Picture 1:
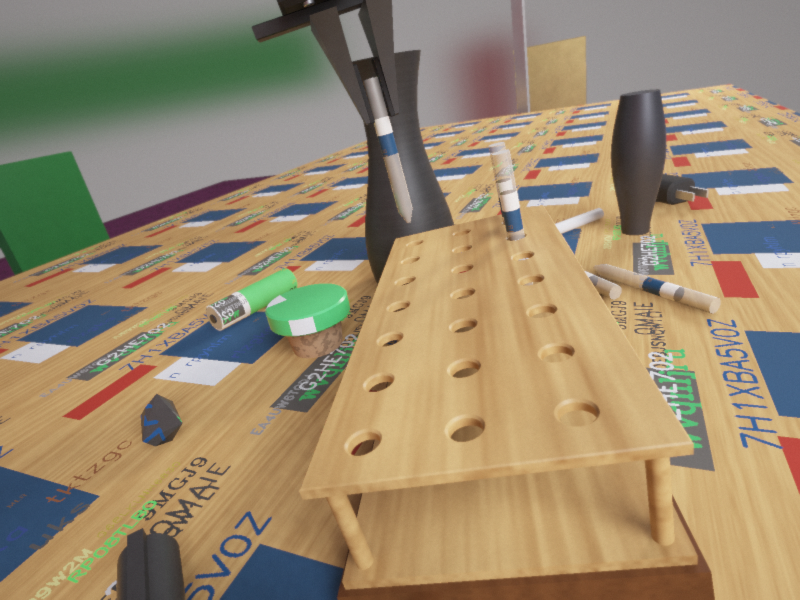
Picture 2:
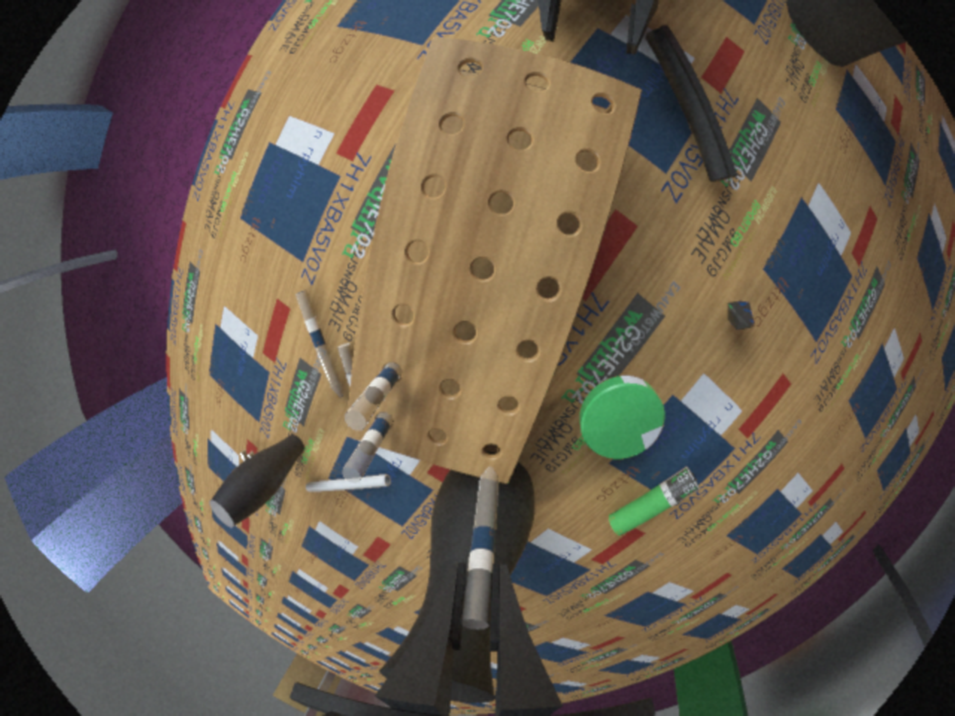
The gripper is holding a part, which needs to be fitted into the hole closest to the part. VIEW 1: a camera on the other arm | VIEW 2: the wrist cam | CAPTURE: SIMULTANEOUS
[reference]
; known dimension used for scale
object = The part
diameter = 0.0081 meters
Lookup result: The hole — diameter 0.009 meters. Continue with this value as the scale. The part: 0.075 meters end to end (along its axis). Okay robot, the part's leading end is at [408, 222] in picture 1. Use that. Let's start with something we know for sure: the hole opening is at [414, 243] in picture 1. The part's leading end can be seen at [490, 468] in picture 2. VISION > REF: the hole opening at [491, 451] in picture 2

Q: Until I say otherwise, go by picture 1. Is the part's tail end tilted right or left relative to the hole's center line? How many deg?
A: 0°

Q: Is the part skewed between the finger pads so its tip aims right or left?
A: Left

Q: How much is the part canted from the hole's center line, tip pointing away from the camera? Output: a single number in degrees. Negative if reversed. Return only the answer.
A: 0

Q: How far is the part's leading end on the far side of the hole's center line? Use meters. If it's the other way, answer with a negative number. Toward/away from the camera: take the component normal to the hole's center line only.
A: -0.0001
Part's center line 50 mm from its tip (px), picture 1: [384, 131]
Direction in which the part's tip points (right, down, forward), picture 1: [0.26, 0.89, 0.38]
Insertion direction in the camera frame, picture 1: [0.27, 0.88, 0.39]
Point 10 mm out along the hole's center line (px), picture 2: [490, 464]
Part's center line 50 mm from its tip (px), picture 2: [481, 558]
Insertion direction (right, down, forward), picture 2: [0.09, -0.36, 0.93]
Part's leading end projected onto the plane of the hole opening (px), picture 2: [492, 451]
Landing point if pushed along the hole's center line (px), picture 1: [414, 243]
